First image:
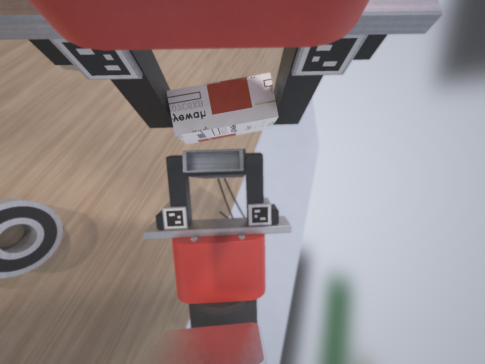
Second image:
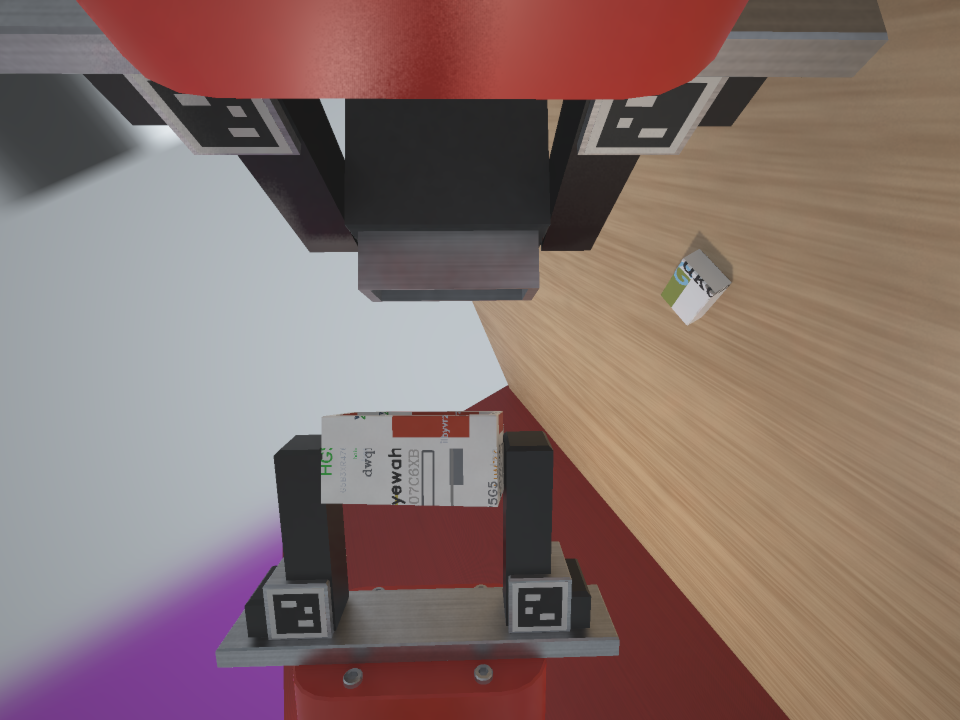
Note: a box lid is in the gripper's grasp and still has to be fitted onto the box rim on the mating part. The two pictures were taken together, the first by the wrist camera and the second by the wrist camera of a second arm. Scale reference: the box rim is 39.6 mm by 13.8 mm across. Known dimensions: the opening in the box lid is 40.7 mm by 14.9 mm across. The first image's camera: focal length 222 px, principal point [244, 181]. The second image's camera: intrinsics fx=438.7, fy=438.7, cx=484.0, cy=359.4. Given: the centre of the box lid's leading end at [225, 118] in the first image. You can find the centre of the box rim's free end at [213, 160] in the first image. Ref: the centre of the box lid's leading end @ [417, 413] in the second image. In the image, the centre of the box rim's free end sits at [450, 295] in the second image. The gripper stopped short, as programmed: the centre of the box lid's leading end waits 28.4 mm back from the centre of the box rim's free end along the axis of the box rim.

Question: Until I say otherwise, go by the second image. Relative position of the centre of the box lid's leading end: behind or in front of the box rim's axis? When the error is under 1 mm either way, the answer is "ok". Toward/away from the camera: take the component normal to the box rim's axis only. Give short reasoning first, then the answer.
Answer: Leading end at [417, 413], box rim at [450, 295]
Gap along the axis ≈ 28.4 mm
Pushed straight on, it lands at [416, 310]
Its miss has a component of 15.0 px away from the viewer
Scale that way ≈ 0.75 px/mm
Offset = 15.0 / 0.75 = 20.0 mm
Answer: behind
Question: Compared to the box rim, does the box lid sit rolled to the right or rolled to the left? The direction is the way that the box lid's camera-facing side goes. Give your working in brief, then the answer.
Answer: Across its leading end, its midline runs from [338, 413] to [499, 412]
Matched to the box rim, that would run from [333, 414] to [500, 412]
So it's rolled about 9° to the left
Answer: left
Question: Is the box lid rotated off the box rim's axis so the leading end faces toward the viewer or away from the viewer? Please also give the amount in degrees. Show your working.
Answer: If it were straight, the box lid would be seen about 93° from end-on
It's seen about 93° from end-on
Its back end leans 93 - 93 = 0°
Answer: 0°
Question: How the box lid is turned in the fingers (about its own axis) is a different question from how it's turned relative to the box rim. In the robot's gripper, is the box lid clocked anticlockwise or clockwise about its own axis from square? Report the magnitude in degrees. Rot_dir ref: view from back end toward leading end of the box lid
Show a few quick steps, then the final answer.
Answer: Across its leading end, its midline runs from [338, 413] to [499, 412]
Square in the fingers, that would run from [333, 414] to [500, 412]
So it's rolled about 9° anticlockwise
Answer: anticlockwise, 9°
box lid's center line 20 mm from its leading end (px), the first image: [223, 105]
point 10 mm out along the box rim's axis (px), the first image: [211, 159]
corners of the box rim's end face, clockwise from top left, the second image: [357, 289], [539, 288], [531, 300], [372, 301]
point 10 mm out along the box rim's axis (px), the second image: [451, 337]
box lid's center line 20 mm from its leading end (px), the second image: [417, 487]
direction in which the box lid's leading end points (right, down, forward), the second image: [-0.01, -1.00, 0.06]
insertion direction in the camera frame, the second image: [-0.01, -1.00, 0.06]
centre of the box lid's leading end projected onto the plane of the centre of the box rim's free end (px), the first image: [227, 130]
